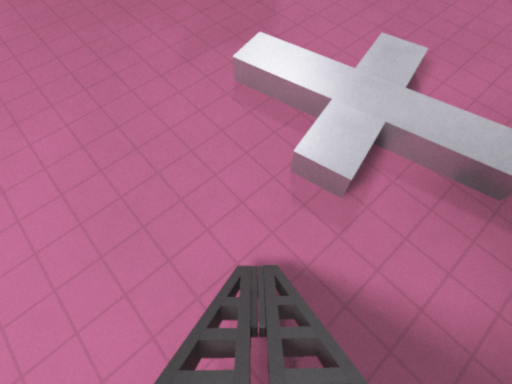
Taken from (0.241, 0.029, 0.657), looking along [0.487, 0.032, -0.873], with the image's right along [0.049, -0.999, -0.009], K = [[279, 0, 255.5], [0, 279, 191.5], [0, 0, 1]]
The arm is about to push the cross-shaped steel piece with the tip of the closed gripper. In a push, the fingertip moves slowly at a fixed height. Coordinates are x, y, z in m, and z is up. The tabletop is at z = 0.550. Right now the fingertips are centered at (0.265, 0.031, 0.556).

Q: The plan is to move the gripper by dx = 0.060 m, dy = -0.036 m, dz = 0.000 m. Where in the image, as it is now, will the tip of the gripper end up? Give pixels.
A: (340, 143)

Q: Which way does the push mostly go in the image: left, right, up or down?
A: up

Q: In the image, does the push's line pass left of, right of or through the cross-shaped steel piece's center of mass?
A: Through it

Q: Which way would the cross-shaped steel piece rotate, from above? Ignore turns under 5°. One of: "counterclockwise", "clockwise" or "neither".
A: neither

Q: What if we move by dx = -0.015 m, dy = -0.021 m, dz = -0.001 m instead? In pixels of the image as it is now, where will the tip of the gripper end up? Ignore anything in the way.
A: (316, 318)

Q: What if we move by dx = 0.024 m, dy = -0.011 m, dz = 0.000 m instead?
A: (287, 211)
